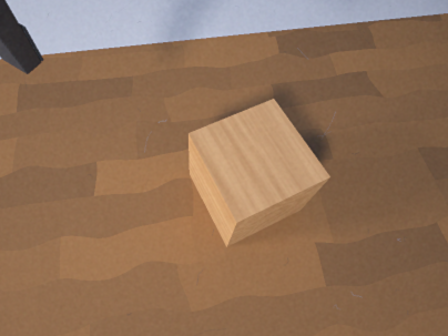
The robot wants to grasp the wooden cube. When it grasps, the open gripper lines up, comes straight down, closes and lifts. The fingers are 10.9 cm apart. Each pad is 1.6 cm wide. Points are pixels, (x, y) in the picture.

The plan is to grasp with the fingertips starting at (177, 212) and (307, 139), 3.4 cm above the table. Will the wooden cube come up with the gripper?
Yes.
